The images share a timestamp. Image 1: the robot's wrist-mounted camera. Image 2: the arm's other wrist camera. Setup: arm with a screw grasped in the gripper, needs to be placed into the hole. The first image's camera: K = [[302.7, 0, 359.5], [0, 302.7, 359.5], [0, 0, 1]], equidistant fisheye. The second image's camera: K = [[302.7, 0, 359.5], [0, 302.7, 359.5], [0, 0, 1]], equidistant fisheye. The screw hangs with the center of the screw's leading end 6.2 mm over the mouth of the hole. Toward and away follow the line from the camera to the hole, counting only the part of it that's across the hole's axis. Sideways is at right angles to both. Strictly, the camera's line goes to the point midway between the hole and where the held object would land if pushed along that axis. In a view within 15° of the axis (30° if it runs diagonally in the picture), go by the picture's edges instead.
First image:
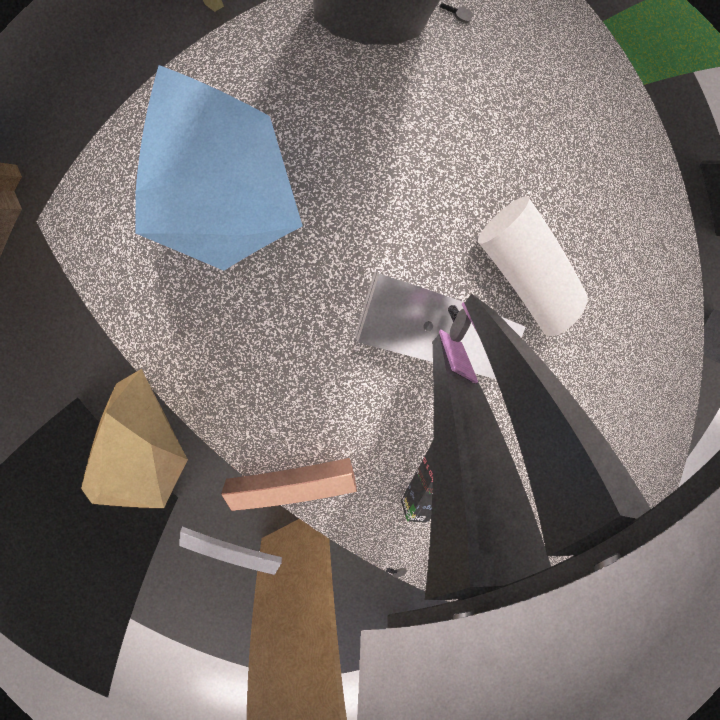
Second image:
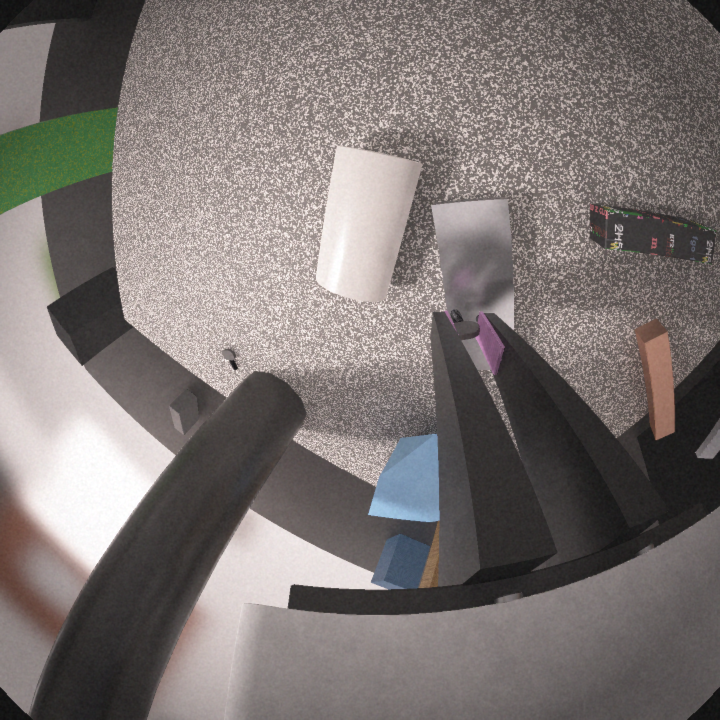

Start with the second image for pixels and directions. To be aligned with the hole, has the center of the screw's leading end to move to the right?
Yes

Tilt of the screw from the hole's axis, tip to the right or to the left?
Left

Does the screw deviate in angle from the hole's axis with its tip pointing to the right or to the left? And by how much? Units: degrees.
Left, 18 degrees

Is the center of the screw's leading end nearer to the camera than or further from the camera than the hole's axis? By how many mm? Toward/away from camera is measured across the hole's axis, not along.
Nearer, 4.4 mm

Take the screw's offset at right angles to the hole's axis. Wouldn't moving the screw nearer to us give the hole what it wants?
No
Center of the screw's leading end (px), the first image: (452, 309)
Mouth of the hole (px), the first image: (428, 326)
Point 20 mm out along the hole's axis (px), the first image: (443, 337)
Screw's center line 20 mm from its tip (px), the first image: (462, 329)
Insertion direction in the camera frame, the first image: [-0.12, -0.34, 0.93]
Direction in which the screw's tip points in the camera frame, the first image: [0.04, -0.59, 0.81]
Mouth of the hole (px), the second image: (480, 319)
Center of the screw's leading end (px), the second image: (454, 313)
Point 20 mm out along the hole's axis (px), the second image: (479, 338)
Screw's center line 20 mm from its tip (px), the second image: (464, 334)
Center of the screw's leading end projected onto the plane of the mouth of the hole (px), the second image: (455, 308)
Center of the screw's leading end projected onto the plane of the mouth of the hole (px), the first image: (447, 306)
